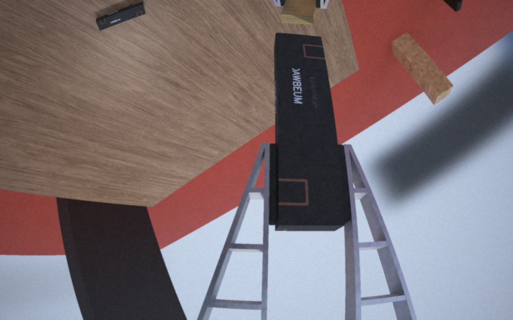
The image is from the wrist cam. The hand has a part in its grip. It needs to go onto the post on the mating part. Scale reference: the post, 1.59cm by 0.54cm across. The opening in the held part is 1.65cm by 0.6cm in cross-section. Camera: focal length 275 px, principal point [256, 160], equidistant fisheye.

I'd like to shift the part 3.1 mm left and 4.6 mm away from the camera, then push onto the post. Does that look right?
No. That move goes the wrong way. Swing the part's rear end 13 degrees left and 3 degrees away from the camera, pivoting on its leading end. Roll it 13 degrees counterclockwise, as seen from its rear end. Move the part 3.1 mm left and 4.6 mm toward the camera. Then push it straight on.
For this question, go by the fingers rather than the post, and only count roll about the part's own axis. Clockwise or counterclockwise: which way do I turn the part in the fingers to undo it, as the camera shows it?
counterclockwise
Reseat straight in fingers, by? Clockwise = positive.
-4°
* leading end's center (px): [297, 42]
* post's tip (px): [297, 19]
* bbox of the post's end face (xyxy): [280, 14, 313, 24]
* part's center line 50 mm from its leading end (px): [304, 134]
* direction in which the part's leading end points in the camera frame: [0.03, -0.91, 0.41]
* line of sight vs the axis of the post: 38 degrees
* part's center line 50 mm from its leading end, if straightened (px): [272, 132]
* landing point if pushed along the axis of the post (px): [301, 27]
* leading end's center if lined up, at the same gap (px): [292, 33]
